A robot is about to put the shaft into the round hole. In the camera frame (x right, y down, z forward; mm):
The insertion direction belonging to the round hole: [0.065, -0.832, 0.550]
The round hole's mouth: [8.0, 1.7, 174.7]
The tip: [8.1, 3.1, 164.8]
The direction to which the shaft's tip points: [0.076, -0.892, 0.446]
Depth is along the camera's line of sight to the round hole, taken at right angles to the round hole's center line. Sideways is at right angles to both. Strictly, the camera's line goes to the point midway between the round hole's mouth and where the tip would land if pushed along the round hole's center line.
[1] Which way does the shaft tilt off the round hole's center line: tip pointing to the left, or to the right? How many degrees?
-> Right, 1°
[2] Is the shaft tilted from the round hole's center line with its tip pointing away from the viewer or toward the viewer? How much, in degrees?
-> Toward, 7°
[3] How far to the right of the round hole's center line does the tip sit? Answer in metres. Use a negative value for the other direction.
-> 0.0006
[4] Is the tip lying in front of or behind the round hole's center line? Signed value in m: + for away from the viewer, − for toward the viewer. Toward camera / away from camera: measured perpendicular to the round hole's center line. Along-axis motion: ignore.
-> -0.0074
